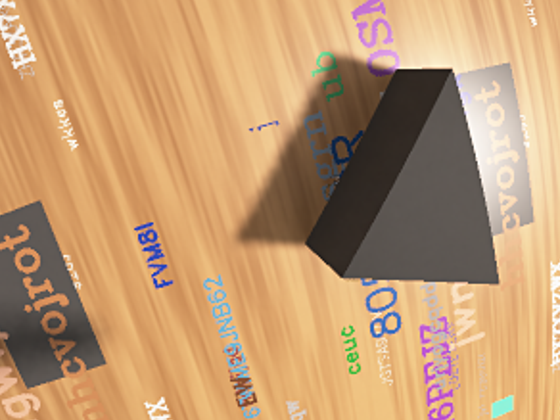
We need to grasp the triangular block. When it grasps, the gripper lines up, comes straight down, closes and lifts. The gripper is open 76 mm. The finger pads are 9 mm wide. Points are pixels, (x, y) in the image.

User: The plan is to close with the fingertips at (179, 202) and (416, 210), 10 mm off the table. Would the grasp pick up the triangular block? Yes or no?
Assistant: No
